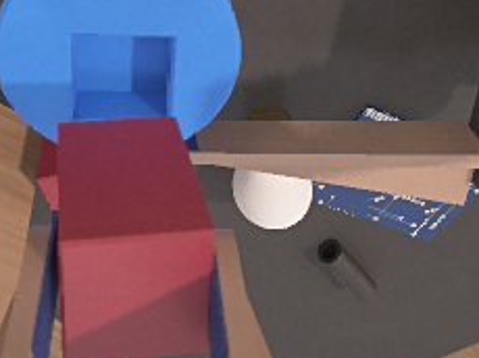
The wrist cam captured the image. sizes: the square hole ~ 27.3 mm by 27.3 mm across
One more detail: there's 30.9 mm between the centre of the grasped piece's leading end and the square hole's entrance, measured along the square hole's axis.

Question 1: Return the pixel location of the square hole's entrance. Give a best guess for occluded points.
[120, 81]

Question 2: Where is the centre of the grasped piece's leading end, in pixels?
[116, 169]

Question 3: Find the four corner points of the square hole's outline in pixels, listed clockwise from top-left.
[70, 36], [172, 39], [168, 123], [71, 121]

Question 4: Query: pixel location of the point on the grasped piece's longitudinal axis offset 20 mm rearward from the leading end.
[126, 228]

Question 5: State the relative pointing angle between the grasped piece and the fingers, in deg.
9°

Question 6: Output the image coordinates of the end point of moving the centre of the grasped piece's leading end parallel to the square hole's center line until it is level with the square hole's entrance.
[120, 91]

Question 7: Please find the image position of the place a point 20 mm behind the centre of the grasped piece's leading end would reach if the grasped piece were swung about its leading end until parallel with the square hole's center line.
[113, 236]

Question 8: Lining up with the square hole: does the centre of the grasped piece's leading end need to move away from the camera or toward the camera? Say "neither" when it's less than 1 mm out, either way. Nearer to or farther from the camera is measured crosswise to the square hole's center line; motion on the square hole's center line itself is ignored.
toward

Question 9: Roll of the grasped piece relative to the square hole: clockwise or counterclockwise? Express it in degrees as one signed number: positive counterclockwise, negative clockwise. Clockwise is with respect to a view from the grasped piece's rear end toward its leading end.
1

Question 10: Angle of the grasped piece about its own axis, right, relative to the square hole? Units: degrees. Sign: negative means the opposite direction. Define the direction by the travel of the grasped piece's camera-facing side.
-1

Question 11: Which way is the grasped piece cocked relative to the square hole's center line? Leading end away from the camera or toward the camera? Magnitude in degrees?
away, 6°

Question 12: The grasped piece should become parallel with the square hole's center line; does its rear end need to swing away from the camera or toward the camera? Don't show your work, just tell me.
away

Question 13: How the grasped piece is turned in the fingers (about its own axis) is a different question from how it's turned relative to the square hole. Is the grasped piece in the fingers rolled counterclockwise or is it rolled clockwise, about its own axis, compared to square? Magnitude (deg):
0°

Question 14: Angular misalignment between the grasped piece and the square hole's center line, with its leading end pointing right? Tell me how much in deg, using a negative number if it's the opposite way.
-7
